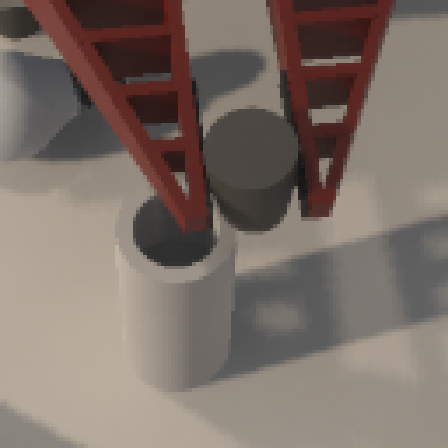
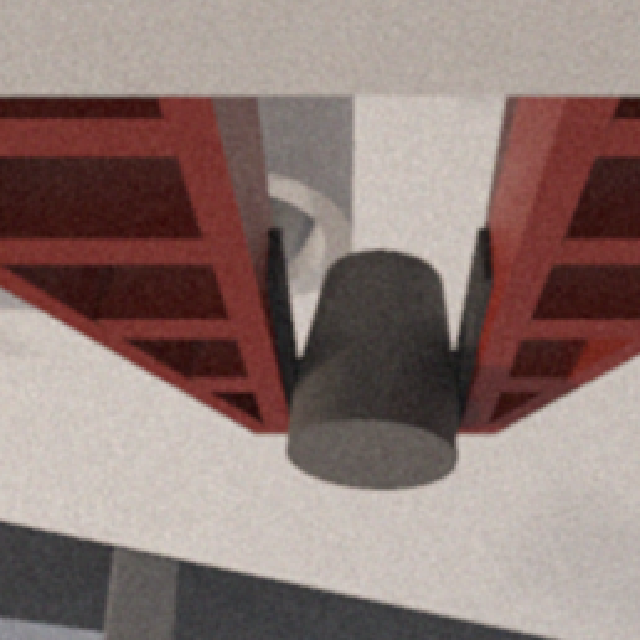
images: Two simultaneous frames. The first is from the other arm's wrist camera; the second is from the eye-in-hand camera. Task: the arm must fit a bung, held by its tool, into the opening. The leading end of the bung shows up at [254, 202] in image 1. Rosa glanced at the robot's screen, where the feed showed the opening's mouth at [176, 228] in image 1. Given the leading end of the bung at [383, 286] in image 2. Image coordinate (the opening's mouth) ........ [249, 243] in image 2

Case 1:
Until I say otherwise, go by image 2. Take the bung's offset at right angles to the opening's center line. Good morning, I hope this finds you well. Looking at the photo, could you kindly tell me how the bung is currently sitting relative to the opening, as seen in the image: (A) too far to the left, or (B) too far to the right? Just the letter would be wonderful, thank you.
B
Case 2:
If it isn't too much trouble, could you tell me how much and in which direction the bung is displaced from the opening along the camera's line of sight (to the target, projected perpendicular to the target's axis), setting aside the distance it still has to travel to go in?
1.7 mm toward the camera
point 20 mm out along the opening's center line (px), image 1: [176, 181]
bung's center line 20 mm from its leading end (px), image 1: [251, 154]
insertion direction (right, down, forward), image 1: [-0.06, 0.58, 0.82]
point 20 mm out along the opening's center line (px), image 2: [240, 387]
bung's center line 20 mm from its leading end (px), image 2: [372, 438]
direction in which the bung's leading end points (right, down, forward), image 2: [0.07, -0.91, 0.40]
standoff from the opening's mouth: 6.7 mm
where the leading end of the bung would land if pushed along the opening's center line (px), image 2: [382, 240]
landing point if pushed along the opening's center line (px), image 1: [252, 217]
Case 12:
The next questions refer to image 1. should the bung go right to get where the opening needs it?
no
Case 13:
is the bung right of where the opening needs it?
yes
